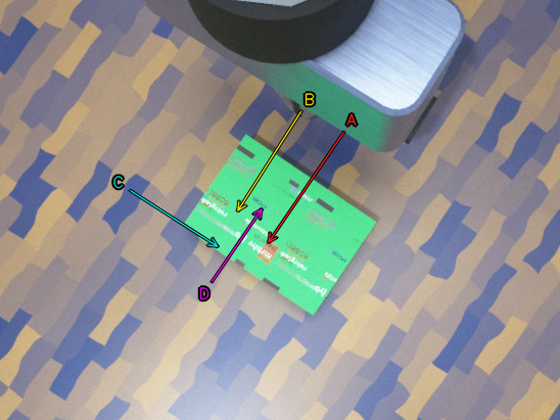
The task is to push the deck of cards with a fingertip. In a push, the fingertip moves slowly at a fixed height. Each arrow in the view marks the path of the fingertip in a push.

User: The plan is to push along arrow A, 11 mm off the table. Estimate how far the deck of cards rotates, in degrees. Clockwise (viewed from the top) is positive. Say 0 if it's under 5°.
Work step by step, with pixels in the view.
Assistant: The push goes from [343, 132] to [268, 241].
In the view, it goes mostly down.
The center of mass is at [280, 226].
The push's line passes through the center of mass.
Pushing down, through the center of mass, slides it with almost no turn.
Answer: 0
